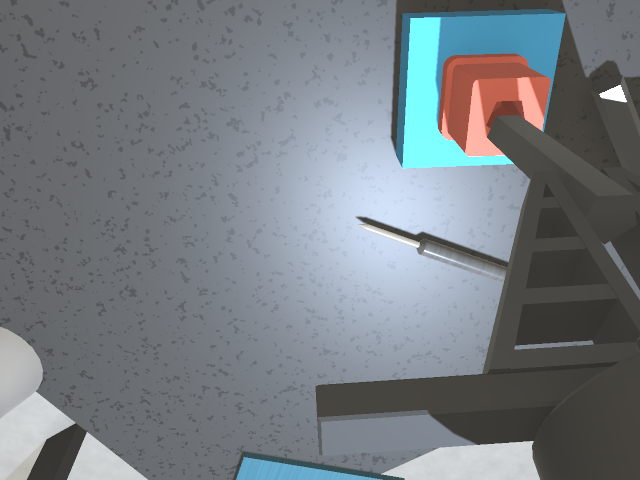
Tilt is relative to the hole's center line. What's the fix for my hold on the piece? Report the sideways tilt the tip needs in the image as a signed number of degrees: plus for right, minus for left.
-2°

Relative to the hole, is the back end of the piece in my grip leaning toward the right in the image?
No

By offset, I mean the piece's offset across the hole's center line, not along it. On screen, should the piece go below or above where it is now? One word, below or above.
above

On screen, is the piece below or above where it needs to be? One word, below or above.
below

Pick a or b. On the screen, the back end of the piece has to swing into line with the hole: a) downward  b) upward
a

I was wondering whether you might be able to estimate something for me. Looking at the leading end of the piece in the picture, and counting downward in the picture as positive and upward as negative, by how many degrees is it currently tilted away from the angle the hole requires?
+2°
